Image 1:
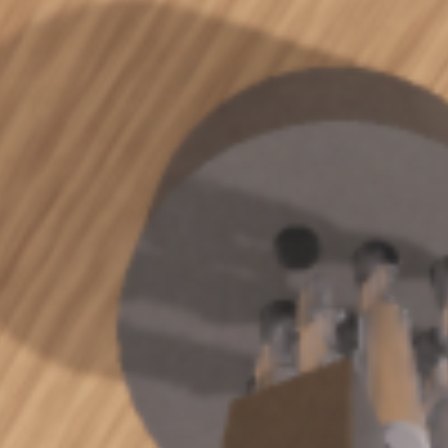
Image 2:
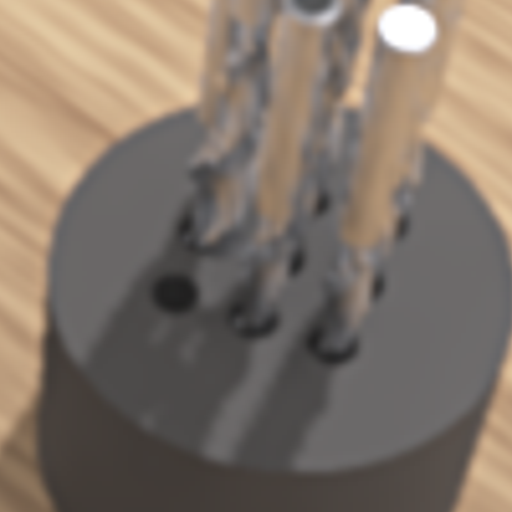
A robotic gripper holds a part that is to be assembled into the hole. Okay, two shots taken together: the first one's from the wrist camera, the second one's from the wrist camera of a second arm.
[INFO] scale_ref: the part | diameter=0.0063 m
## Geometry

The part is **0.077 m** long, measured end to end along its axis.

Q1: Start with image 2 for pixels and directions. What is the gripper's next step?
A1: Move the part 4.8 mm left and 2.9 mm towards the camera. Then push it straight in.
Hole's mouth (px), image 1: (297, 248)
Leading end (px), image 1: (319, 297)
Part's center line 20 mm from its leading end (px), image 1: (323, 354)
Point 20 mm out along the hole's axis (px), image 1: (295, 299)
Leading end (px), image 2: (219, 249)
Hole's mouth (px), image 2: (175, 293)
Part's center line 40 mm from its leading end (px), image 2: (252, 23)
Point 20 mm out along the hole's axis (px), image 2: (189, 193)
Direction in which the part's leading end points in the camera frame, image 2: [0.00, 0.48, 0.88]
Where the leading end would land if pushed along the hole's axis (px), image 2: (214, 281)
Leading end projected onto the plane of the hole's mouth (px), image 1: (319, 281)
